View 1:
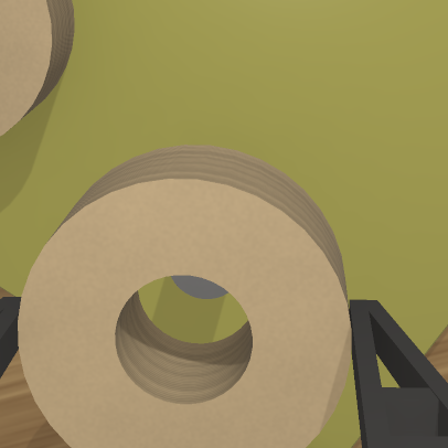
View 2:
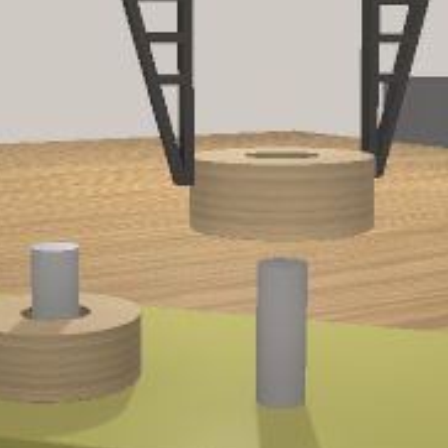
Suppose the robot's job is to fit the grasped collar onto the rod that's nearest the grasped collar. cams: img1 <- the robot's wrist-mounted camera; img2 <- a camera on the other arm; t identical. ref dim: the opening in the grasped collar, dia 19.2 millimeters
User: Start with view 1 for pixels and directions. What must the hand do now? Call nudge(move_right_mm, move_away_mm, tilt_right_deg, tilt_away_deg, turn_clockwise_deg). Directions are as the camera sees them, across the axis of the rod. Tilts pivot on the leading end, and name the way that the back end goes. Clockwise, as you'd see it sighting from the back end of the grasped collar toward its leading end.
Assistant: nudge(0.4, 0.1, 1, 1, 0)
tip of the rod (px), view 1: (206, 263)
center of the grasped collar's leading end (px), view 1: (197, 286)
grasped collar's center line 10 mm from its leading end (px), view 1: (190, 315)
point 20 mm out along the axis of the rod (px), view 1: (193, 318)
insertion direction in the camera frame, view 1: [0.03, -0.17, 0.98]
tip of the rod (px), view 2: (282, 262)
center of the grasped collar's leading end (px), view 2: (281, 225)
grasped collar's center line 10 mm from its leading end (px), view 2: (281, 186)
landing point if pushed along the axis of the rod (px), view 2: (280, 262)
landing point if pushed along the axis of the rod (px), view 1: (203, 262)
